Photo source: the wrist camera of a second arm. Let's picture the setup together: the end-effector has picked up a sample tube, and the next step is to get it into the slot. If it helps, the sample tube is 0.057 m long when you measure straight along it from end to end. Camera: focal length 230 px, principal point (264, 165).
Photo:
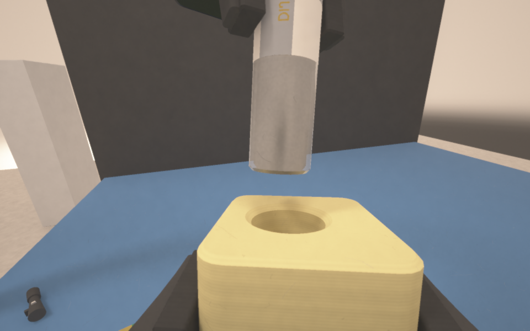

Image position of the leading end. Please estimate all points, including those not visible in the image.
(279, 170)
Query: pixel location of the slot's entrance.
(287, 215)
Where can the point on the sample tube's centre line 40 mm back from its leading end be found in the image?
(287, 20)
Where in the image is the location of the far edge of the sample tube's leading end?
(279, 167)
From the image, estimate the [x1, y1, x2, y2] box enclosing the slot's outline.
[251, 204, 325, 230]
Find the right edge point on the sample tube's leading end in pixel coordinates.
(306, 171)
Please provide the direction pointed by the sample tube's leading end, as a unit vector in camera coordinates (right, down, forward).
[-0.05, 0.99, 0.11]
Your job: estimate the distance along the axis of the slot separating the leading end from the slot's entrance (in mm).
11.5 mm
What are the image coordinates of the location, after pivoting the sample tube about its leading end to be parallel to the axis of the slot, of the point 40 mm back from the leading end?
(281, 19)
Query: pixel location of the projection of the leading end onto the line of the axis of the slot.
(288, 173)
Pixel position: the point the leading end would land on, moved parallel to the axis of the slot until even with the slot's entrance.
(278, 209)
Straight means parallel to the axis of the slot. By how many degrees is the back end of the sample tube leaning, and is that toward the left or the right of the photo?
2°, toward the right.
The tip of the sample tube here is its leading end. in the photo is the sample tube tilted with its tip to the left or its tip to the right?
left
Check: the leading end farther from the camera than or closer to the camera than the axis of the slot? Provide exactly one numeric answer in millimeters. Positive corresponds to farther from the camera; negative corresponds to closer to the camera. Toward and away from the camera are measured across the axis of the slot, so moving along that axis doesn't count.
5.1
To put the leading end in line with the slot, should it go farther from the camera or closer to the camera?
Closer
